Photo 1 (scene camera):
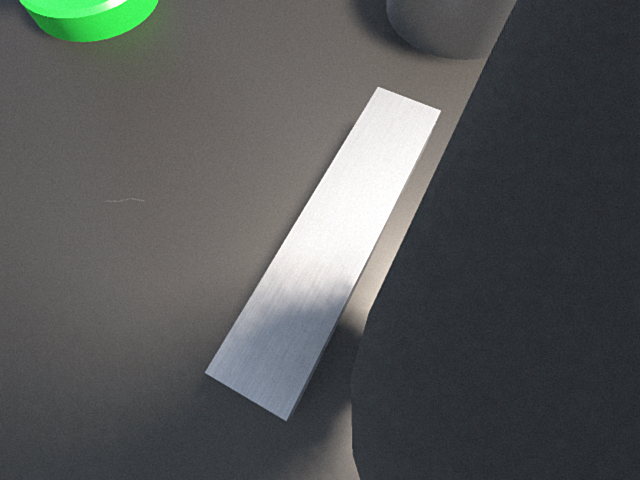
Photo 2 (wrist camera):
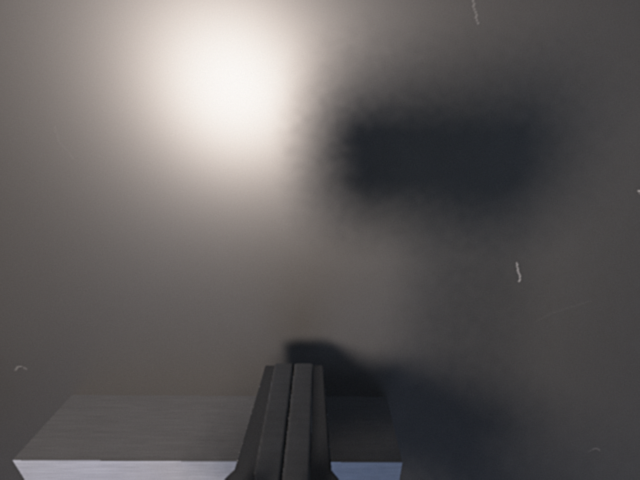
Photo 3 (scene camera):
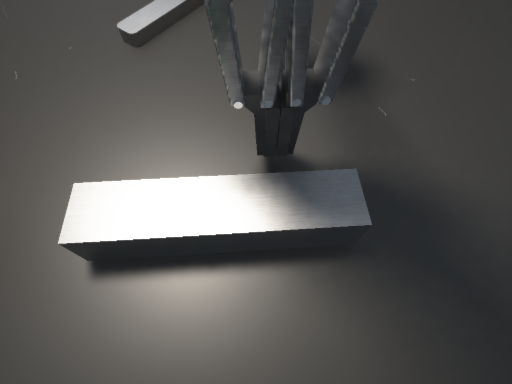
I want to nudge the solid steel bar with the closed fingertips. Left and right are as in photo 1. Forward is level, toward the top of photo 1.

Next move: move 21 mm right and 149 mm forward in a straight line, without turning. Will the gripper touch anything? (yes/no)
yes
